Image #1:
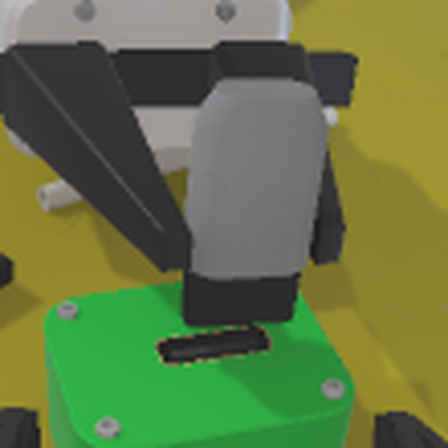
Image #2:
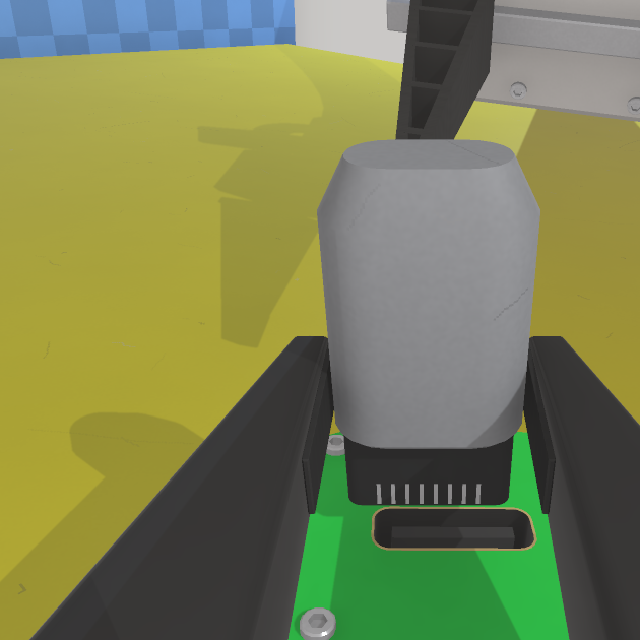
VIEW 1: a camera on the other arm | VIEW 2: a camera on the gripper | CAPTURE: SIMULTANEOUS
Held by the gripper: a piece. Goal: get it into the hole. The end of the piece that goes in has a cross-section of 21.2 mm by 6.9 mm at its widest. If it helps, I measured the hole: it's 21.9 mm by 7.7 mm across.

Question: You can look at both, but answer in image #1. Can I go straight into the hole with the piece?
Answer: No. Swing the piece's upper end 5° nearer to the camera, pivoting on its tip. Roll it 3° anticlockwise, as seen from its upper end. Shift the piece 3.7 mm to the left and 1.0 mm nearer to the camera. Then guide it straight in.
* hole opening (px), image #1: (214, 345)
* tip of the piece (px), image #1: (237, 315)
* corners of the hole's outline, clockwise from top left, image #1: (154, 341), (261, 324), (275, 349), (164, 366)
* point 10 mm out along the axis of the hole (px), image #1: (218, 303)
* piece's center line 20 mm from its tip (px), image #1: (249, 222)
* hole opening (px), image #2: (453, 528)
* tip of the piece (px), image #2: (428, 487)
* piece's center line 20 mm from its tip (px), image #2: (428, 364)
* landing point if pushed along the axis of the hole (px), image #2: (426, 525)
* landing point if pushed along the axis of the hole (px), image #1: (234, 343)
